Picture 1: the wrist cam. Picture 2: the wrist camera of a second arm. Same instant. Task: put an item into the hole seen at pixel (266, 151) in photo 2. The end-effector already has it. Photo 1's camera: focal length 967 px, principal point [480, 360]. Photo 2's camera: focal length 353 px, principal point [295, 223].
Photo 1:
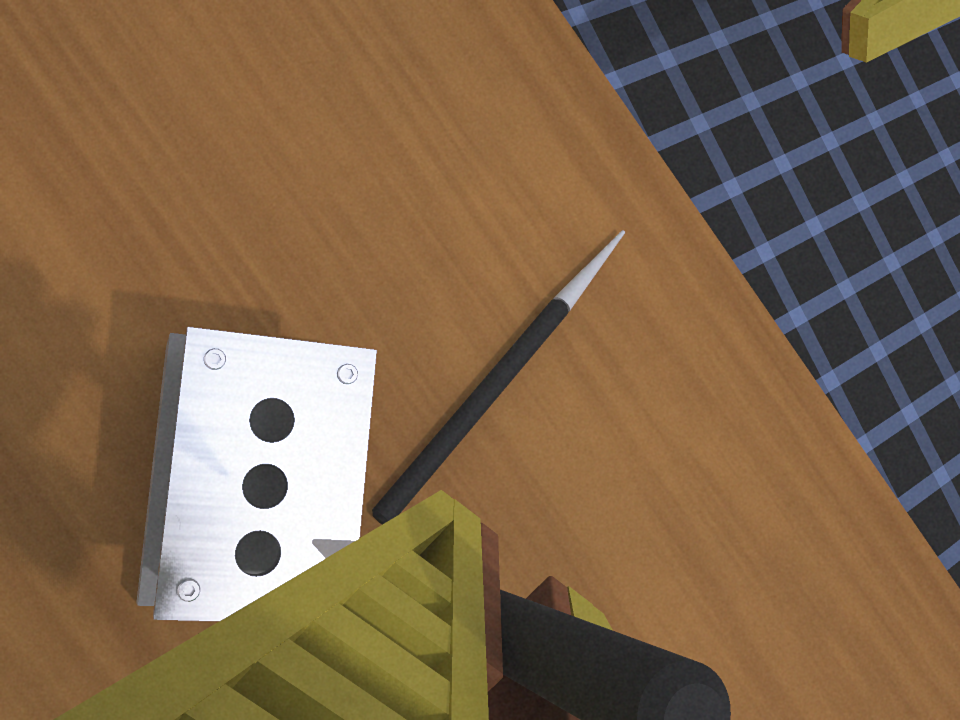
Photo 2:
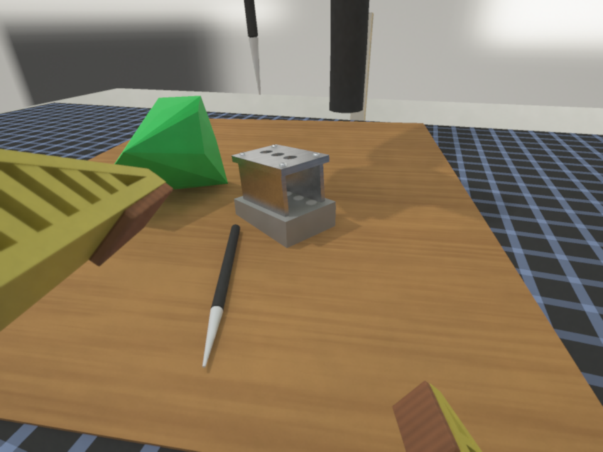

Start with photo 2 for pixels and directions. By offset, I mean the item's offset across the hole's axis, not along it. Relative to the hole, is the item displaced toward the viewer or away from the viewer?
Toward the viewer
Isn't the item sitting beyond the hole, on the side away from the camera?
No
